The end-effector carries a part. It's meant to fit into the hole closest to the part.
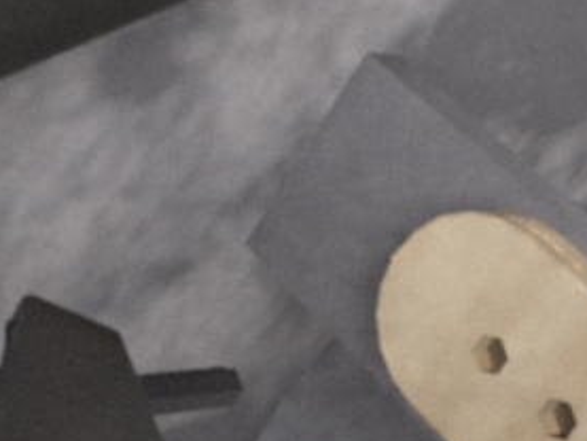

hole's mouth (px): [490, 354]
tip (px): [228, 386]
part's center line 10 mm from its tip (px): [156, 394]
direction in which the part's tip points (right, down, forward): [0.64, 0.15, 0.75]
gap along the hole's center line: 43.6 mm
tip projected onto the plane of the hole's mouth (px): [490, 354]
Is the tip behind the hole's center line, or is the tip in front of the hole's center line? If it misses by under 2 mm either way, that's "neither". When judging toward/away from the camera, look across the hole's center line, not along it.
neither
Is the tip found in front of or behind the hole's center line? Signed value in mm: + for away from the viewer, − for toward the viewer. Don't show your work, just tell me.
0.0
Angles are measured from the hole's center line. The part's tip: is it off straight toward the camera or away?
Away, by 3°.
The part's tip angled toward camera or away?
away
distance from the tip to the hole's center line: 0.0 mm
